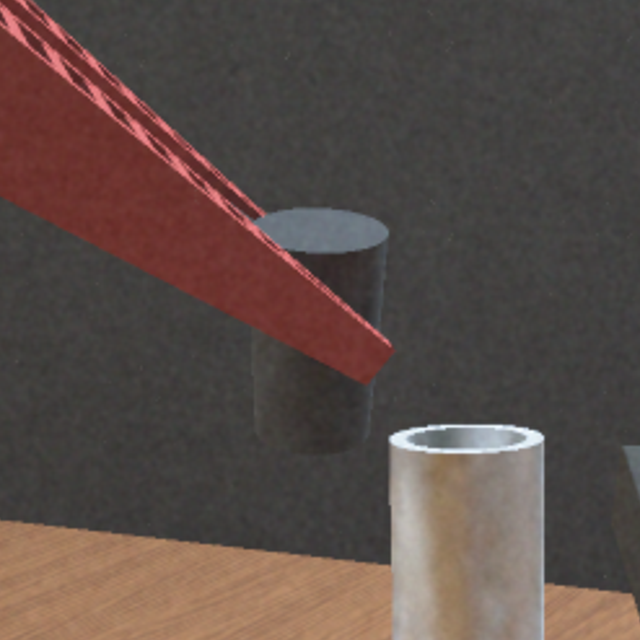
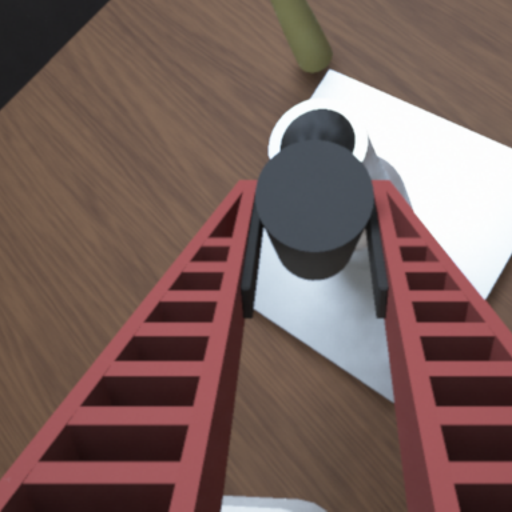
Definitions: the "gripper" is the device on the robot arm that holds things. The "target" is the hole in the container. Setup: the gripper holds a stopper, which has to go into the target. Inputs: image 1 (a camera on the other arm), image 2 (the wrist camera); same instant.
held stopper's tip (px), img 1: [311, 430]
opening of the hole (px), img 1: [466, 438]
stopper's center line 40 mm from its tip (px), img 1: [318, 238]
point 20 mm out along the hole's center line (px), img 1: [465, 341]
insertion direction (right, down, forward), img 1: [0.03, 0.98, 0.22]
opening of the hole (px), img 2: [317, 143]
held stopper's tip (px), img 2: [314, 241]
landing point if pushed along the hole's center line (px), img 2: [318, 245]
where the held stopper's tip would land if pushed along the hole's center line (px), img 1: [312, 451]
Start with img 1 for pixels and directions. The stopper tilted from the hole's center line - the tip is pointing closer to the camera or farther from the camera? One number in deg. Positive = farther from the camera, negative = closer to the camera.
15
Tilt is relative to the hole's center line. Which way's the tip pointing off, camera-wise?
Away from the camera.
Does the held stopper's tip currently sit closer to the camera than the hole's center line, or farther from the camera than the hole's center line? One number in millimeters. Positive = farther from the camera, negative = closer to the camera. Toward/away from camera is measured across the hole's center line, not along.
-10.5
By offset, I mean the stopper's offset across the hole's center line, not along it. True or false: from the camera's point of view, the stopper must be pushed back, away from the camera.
True
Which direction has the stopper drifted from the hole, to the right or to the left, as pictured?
It has drifted to the left.
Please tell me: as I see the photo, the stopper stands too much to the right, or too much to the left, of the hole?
Too much to the left
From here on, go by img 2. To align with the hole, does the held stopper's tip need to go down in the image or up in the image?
up
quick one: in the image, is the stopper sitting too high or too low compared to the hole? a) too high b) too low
b
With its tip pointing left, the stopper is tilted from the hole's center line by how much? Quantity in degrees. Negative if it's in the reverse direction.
15
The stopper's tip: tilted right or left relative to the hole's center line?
left
